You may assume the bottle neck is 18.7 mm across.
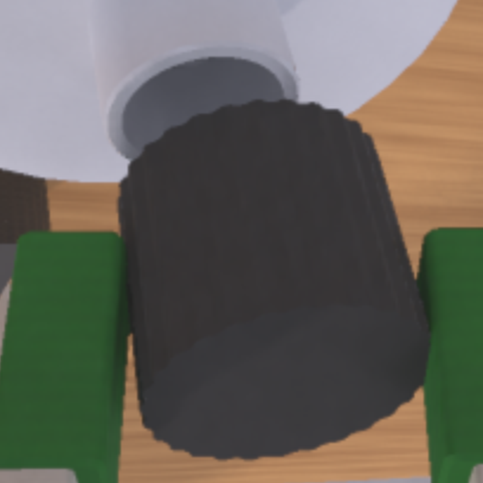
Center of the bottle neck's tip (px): (203, 112)
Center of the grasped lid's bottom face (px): (249, 185)
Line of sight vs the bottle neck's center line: 52°
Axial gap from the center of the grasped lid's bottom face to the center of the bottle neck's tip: 2.4 mm
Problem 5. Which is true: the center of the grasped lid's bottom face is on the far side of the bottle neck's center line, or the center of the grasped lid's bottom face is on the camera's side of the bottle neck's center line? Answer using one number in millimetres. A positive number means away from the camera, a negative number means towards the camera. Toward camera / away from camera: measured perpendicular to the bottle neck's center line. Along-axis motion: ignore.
9.8
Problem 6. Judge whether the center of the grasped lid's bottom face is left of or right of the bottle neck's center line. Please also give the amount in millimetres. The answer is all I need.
Right, 2.7 mm
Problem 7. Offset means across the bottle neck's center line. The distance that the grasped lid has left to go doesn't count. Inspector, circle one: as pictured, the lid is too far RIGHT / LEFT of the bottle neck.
Right
